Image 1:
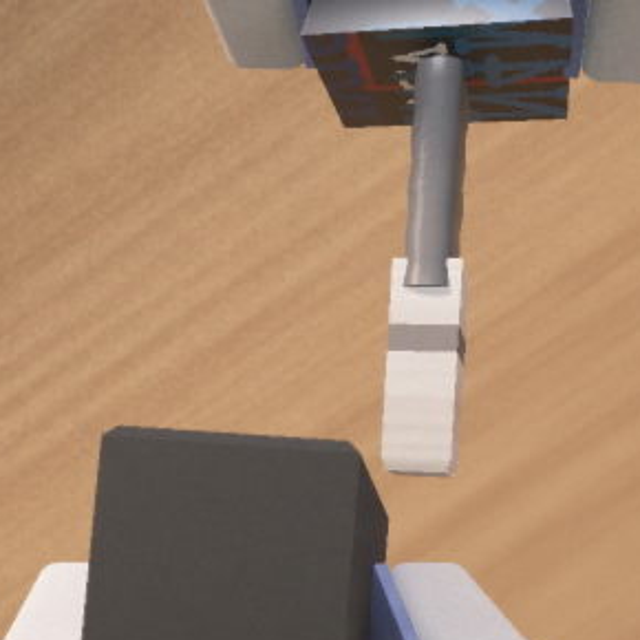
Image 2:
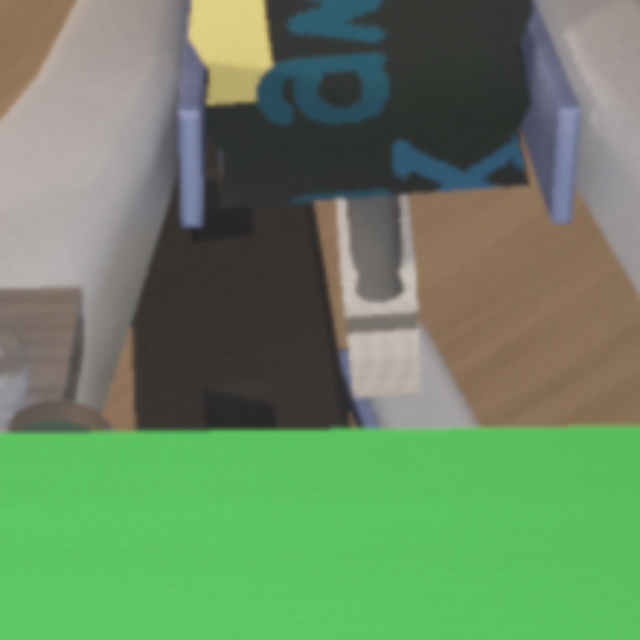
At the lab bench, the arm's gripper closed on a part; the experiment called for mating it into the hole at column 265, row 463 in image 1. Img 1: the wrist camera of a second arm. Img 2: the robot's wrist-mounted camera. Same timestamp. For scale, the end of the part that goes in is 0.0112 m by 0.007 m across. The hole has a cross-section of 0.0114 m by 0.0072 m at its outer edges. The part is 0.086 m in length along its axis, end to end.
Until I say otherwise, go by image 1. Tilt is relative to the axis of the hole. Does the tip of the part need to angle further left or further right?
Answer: Further left
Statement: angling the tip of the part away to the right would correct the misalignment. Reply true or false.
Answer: false
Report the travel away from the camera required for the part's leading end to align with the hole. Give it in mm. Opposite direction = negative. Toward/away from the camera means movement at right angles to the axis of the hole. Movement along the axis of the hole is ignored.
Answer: -5
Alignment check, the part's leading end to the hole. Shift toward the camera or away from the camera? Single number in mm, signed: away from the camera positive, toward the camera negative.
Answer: -5
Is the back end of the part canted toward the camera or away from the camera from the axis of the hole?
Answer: Toward
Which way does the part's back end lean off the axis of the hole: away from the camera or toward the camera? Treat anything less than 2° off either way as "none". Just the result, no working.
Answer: Toward
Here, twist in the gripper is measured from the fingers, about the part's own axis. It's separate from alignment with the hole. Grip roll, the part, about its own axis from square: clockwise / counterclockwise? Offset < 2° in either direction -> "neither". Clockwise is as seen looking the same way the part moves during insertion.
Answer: neither
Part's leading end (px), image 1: [420, 474]
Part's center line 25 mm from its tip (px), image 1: [434, 239]
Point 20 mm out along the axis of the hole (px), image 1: [282, 273]
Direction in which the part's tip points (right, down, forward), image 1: [-0.06, 1.00, -0.01]
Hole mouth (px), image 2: [241, 429]
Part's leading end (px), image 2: [384, 355]
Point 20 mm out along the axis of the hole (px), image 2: [224, 301]
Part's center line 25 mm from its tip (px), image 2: [372, 202]
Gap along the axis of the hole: 1 mm
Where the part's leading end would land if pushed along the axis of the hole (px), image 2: [384, 359]
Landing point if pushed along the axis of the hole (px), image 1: [419, 480]
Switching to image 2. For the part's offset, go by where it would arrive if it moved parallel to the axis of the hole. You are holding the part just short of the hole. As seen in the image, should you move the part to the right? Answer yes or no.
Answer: No
